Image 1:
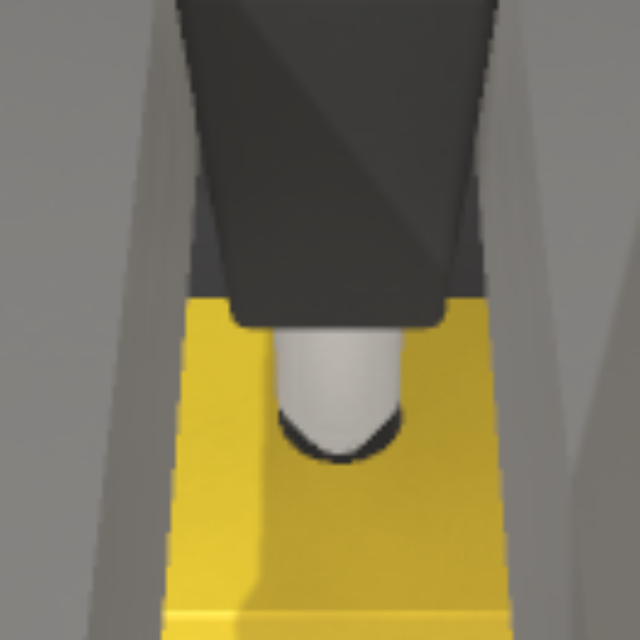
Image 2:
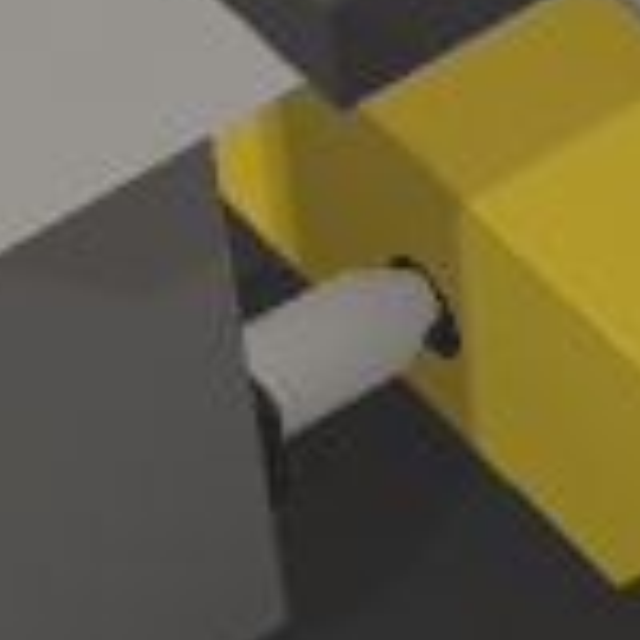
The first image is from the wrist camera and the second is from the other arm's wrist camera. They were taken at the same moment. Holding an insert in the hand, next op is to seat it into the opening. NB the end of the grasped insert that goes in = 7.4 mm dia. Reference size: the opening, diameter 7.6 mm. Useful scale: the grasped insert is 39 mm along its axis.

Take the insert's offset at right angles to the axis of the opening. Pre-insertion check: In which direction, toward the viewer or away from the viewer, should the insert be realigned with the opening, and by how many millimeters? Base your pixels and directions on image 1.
Away from the viewer, 1.4 mm

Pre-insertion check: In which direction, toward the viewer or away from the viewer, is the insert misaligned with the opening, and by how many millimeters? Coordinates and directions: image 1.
Toward the viewer, 1.4 mm
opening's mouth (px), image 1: (340,414)
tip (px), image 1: (338,430)
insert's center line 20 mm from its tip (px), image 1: (337,198)
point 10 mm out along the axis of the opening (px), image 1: (340,300)
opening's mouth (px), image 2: (425,307)
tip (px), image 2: (422,294)
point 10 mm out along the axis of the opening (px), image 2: (297,381)
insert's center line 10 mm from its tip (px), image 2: (294,365)
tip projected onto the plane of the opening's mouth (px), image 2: (424,293)
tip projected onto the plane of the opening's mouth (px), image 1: (338,433)

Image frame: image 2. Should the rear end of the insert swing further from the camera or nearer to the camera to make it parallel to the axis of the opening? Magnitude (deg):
2 deg further
